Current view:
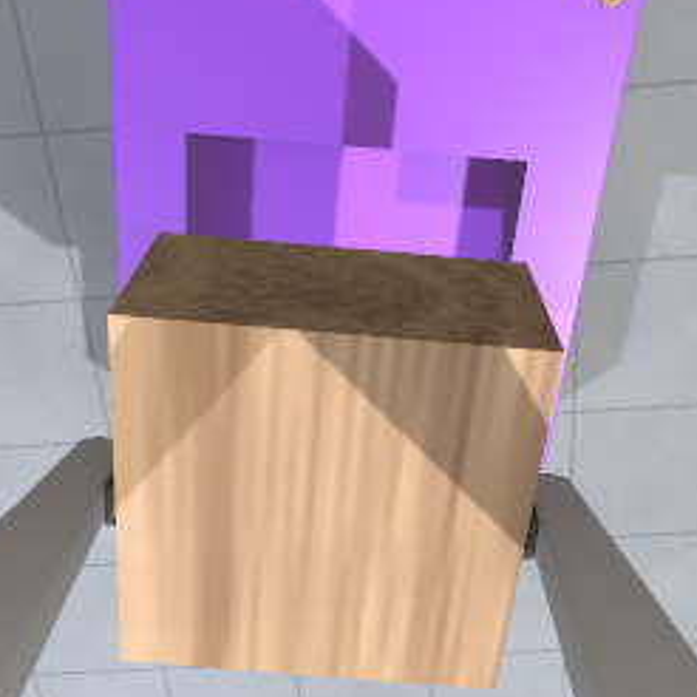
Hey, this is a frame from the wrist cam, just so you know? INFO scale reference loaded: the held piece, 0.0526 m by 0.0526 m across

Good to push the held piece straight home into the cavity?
Yes. It's lined up and straight, so guide it straight in.

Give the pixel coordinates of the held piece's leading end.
[330, 408]

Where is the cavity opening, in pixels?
[343, 305]

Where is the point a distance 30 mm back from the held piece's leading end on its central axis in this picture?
[321, 521]

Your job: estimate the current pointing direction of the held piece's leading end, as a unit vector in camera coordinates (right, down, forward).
[0.03, -0.46, 0.89]

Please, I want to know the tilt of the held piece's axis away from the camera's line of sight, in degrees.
28.6°

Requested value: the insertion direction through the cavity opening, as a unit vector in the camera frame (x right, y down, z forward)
[0.02, -0.46, 0.89]

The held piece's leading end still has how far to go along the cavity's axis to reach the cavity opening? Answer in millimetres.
38.1 mm

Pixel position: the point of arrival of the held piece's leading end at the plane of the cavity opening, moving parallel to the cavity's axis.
[336, 312]

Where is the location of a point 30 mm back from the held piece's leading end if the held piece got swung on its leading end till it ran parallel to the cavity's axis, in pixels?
[322, 521]
